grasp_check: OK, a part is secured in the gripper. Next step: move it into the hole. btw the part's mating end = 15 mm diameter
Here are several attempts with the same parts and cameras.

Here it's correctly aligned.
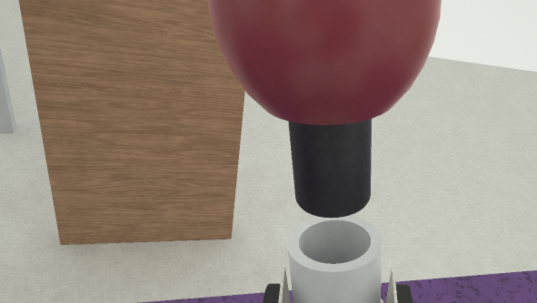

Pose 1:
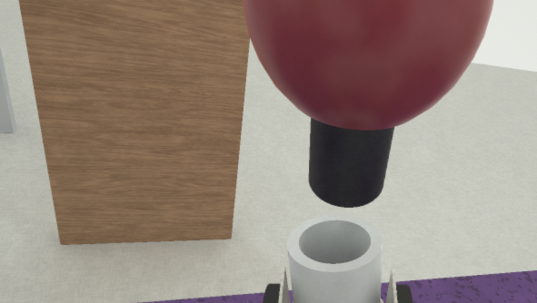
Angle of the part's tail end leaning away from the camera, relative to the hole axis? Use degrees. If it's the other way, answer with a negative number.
-10.6
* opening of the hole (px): (334, 240)
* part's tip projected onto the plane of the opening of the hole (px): (346, 236)
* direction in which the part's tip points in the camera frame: [-0.08, 0.71, 0.70]

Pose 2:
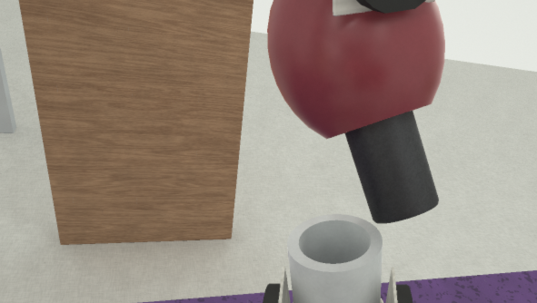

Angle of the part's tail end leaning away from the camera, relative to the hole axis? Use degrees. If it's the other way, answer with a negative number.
22.8
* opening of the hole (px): (334, 240)
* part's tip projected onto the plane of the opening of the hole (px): (405, 225)
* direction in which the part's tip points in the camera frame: [0.31, 0.93, 0.17]

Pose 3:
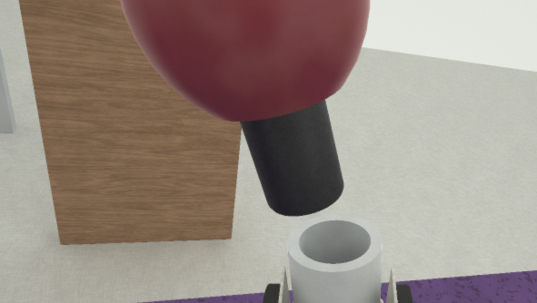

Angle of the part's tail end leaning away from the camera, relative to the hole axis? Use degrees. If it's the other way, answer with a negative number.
0.8
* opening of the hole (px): (334, 240)
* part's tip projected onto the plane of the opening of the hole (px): (310, 250)
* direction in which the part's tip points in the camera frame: [0.19, 0.81, 0.55]

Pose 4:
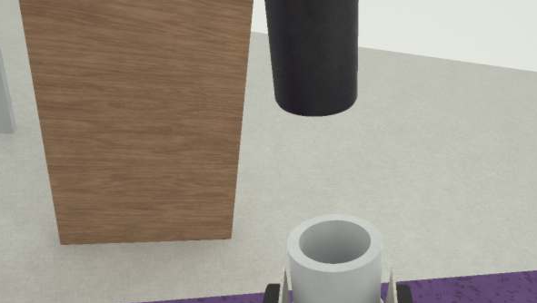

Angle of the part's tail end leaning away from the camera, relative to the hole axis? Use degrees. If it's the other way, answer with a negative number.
-4.2
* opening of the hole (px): (334, 240)
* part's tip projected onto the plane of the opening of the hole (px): (323, 231)
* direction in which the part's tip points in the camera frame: [0.00, 0.78, 0.62]

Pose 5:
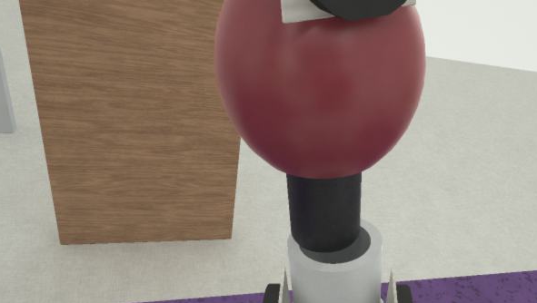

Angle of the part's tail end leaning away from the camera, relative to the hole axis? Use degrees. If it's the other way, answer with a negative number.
-1.7
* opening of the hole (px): (334, 240)
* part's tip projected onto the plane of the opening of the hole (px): (325, 233)
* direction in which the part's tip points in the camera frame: [0.00, 0.81, 0.59]

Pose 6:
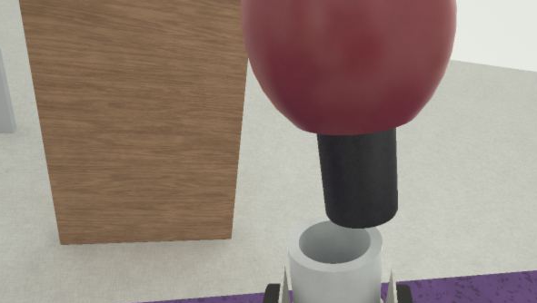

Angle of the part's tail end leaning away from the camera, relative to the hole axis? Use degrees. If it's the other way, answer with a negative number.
5.4
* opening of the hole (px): (334, 240)
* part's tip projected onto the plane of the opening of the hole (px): (361, 237)
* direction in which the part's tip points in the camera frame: [0.08, 0.87, 0.48]

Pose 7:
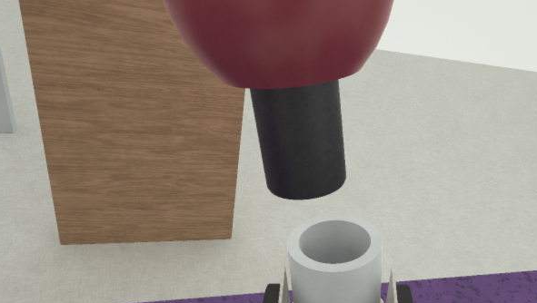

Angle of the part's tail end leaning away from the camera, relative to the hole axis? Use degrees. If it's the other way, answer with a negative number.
5.2
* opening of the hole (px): (334, 240)
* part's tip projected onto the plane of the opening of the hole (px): (312, 250)
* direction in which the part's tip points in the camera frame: [0.08, 0.87, 0.49]
